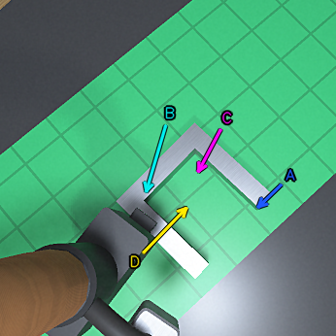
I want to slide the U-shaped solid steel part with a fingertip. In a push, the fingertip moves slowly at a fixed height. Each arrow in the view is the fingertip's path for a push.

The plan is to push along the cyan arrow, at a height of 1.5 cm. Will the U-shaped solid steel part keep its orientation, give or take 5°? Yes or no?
No
